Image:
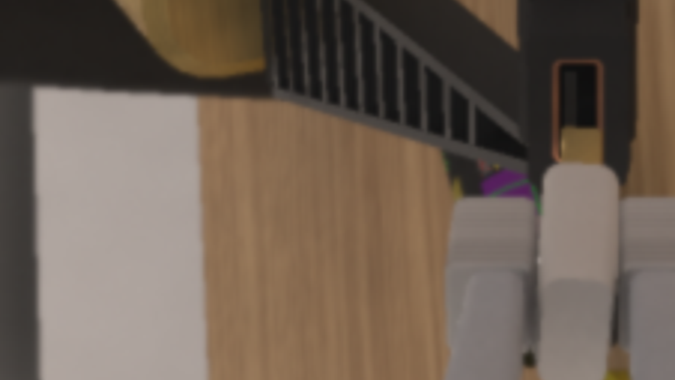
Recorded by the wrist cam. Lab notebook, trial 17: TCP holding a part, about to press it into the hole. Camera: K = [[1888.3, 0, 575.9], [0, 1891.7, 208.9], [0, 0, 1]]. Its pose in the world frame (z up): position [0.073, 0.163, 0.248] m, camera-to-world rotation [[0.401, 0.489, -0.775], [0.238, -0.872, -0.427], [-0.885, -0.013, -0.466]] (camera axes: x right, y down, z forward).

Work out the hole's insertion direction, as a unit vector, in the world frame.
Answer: [-0.91, 0.00, -0.41]
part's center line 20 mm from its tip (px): (576, 257)
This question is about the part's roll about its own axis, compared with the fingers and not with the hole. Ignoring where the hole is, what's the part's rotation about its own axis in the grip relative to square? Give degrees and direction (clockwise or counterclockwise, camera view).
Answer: 4° clockwise
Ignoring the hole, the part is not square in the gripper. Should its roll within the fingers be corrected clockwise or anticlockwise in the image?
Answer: Anticlockwise
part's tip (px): (579, 174)
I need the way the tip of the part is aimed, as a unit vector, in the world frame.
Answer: [-0.91, 0.02, -0.42]
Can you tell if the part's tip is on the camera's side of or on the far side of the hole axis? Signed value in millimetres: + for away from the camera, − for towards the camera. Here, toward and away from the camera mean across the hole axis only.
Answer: 2.4
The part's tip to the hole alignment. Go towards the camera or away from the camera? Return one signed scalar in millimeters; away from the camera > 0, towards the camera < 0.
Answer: -2.4
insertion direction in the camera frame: [0.00, -0.44, 0.90]
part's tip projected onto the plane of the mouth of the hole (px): (578, 130)
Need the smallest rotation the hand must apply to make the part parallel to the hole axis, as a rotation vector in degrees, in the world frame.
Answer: [0, 1, 1]
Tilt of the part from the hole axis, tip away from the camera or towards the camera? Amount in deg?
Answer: 1° towards
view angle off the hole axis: 23°
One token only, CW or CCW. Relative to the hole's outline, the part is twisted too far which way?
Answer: CW
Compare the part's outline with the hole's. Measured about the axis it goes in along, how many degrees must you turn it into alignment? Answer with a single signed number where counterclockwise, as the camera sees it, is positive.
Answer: +4 degrees
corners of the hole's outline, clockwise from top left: (556, 62), (599, 62), (598, 159), (556, 159)
